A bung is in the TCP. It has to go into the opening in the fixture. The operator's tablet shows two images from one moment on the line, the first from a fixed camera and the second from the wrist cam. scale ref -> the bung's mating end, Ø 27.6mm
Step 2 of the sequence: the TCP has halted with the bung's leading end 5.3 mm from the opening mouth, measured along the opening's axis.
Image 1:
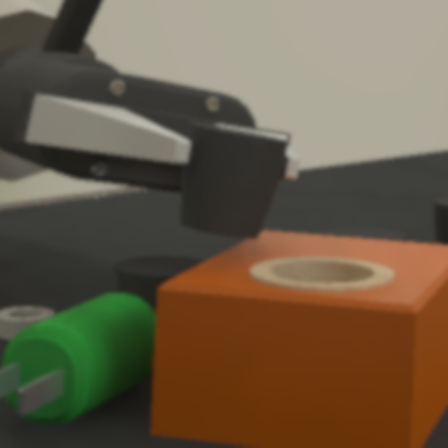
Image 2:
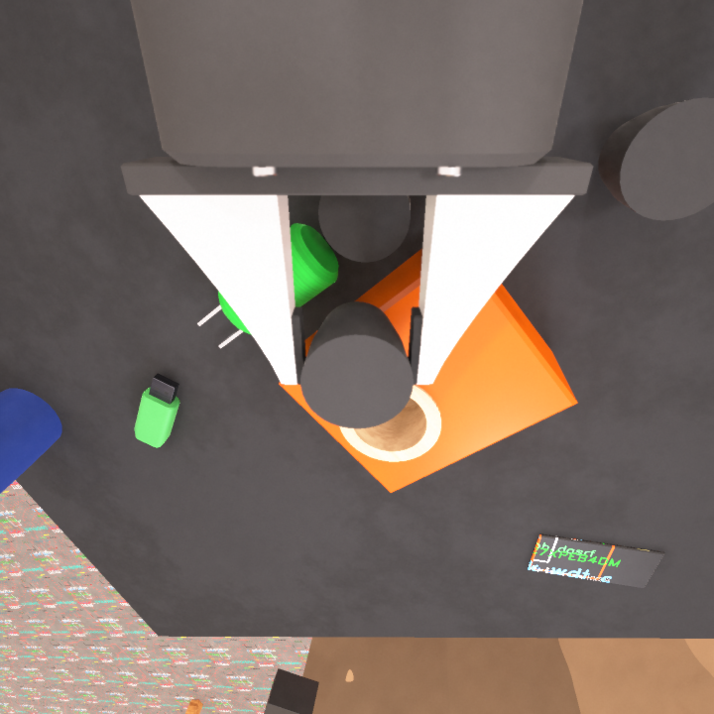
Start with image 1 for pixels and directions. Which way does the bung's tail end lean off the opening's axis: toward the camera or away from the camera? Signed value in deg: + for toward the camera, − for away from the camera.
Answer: -4
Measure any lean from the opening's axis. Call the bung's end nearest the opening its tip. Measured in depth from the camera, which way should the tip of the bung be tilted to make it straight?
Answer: Away from the camera
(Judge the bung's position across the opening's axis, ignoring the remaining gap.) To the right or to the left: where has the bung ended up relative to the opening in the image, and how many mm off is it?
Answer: To the left, 29 mm
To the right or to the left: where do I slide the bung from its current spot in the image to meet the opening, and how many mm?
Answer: To the right, 29 mm
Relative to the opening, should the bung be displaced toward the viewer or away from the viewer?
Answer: Toward the viewer
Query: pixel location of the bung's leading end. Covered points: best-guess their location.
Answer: (219,230)
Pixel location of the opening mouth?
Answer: (322,271)
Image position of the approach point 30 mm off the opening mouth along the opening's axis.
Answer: (327,159)
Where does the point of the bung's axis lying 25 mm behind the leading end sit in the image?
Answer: (237,144)
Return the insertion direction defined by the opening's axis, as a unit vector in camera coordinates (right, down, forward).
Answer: [-0.04, 1.00, -0.03]
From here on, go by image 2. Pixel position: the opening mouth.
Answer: (388,422)
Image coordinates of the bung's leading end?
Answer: (357,334)
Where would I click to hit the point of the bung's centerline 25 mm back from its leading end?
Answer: (357,377)
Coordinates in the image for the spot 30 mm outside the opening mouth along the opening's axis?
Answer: (378,482)
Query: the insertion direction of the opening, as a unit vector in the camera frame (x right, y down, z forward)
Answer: [0.17, -0.48, 0.86]
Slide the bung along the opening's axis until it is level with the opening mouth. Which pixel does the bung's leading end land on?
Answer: (359,327)
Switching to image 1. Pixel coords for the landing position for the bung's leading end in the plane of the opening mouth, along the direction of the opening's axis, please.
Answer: (218,249)
